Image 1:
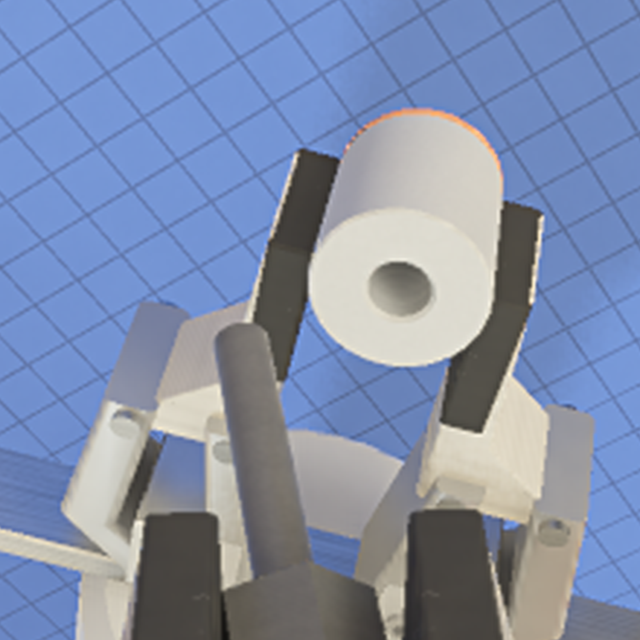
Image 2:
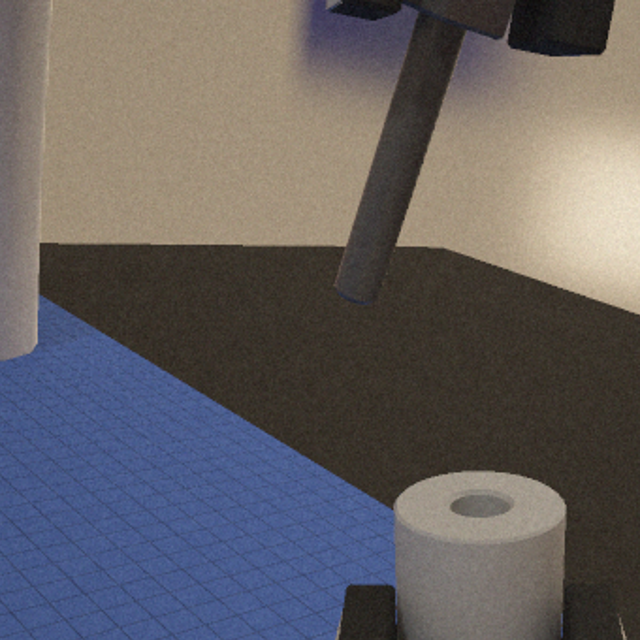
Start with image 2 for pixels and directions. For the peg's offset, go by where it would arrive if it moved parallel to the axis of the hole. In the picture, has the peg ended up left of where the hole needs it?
Yes
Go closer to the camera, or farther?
Closer.
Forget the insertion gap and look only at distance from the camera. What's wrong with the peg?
Too far from the camera.
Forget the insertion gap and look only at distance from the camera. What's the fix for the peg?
Move it toward the camera.
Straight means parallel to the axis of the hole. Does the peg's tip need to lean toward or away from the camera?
It needs to lean toward the camera.
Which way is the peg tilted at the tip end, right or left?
Left
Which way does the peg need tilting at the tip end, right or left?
Right
